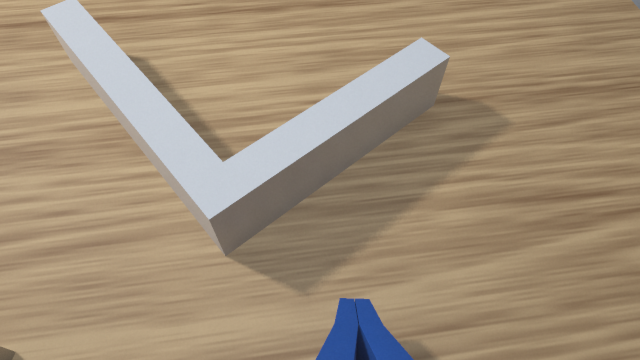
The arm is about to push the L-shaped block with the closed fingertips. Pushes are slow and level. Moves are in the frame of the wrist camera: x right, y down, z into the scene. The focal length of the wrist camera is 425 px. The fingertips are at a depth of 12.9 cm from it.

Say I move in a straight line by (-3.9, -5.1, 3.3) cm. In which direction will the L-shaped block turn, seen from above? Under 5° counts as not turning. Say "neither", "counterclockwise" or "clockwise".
neither

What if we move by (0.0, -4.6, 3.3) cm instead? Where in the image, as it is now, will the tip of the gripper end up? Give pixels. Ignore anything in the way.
(346, 170)
